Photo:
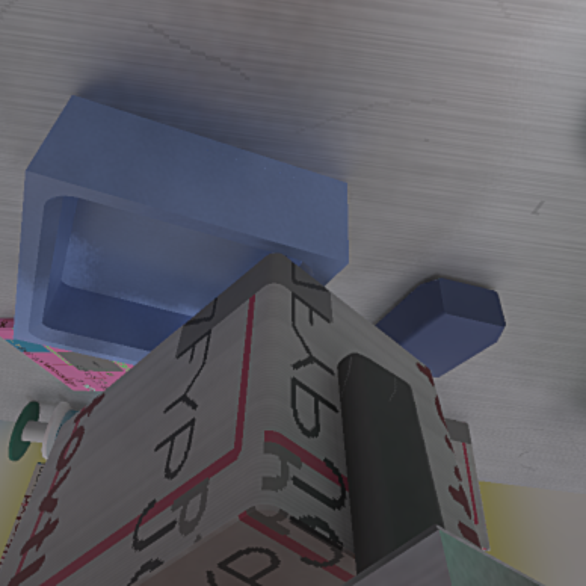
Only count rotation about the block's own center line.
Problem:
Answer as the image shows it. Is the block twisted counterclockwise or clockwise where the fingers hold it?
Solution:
Clockwise
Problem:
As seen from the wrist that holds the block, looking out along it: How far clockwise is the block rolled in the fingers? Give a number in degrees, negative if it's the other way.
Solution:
5
